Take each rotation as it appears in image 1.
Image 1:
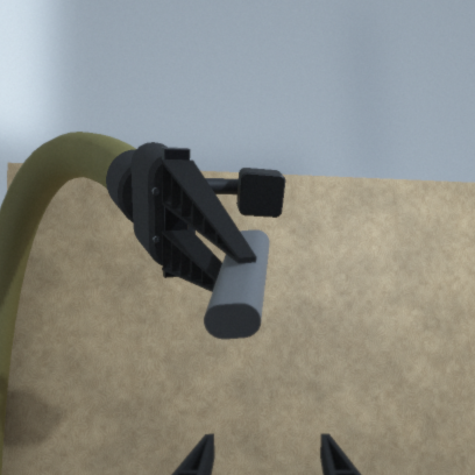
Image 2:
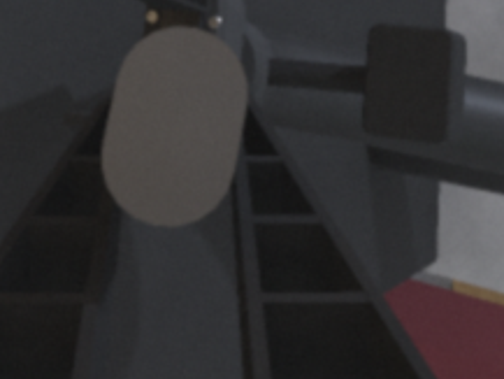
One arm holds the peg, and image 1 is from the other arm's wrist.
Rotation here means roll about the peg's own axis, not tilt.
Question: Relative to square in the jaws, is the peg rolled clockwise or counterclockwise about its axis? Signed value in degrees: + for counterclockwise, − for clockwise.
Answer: 11.6
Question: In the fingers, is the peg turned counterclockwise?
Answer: Yes
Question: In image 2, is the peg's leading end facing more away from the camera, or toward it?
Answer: Away
